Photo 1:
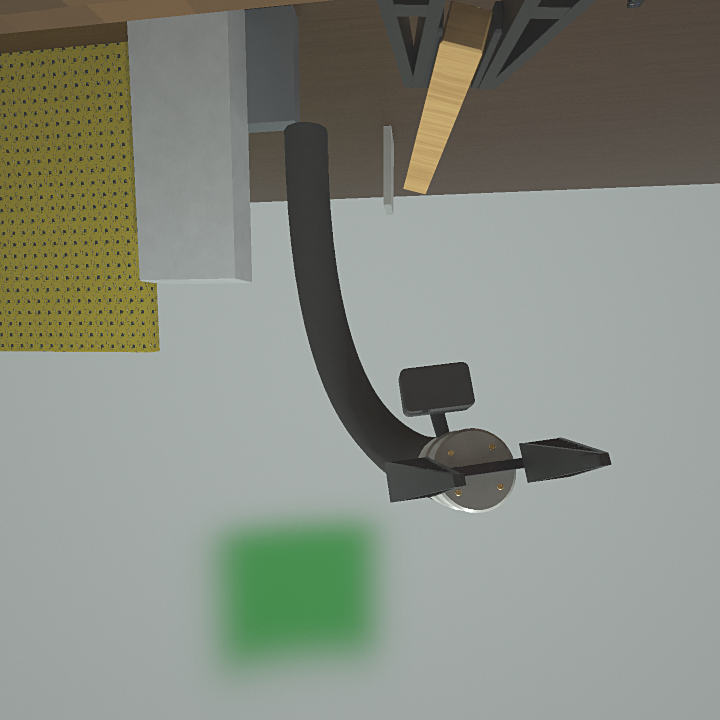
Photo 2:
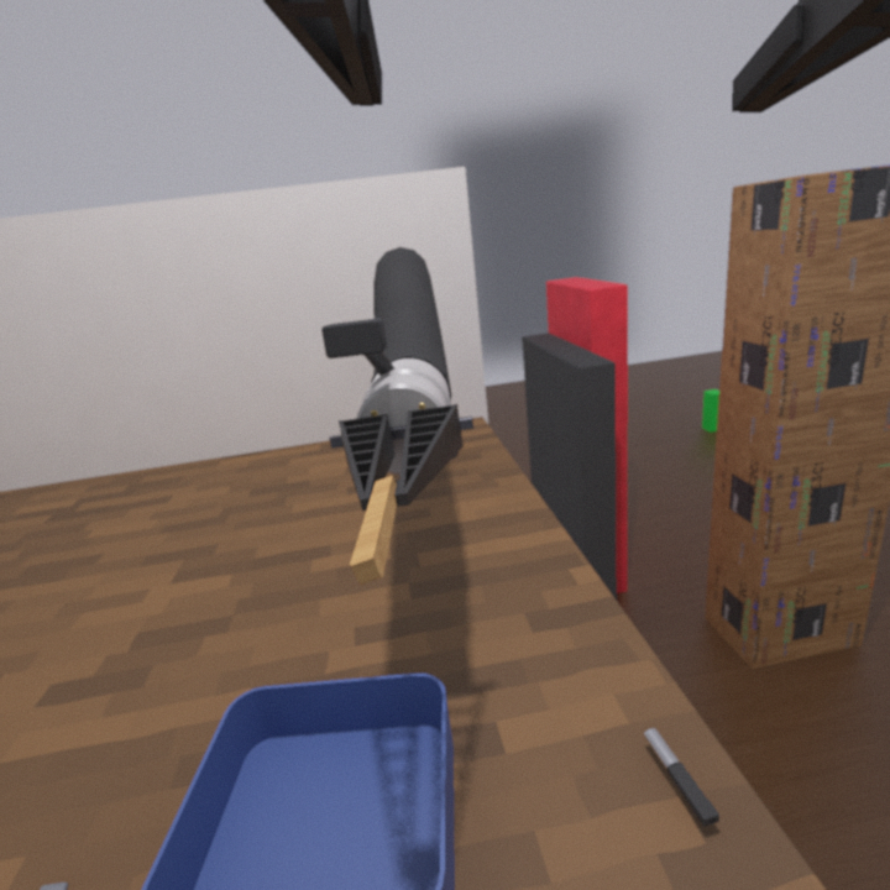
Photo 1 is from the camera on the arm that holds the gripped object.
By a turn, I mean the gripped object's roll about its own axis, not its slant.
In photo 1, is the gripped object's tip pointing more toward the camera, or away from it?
Away
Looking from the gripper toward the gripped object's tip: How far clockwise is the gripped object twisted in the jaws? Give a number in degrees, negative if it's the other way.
+13
